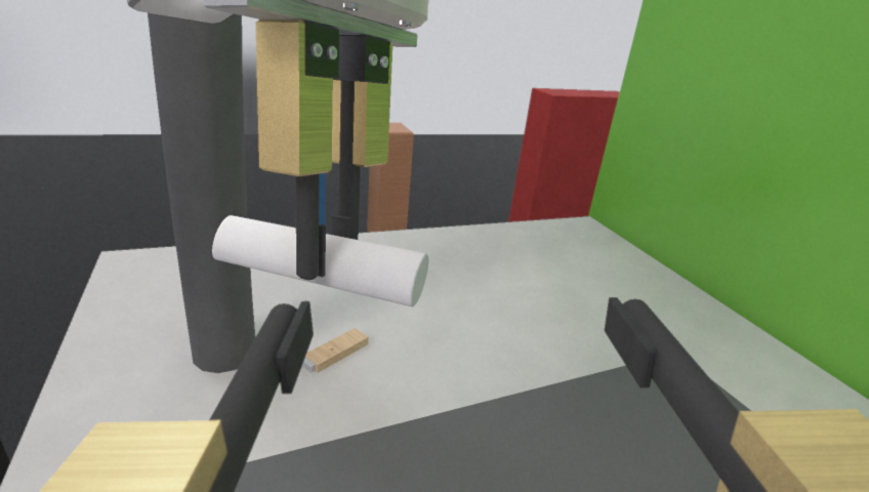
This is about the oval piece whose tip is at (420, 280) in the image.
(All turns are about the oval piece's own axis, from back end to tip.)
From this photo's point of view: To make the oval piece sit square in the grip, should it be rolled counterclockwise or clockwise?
counterclockwise
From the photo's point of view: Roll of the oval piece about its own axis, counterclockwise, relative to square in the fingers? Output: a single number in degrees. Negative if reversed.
-32
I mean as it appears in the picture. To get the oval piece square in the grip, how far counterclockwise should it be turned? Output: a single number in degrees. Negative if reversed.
32
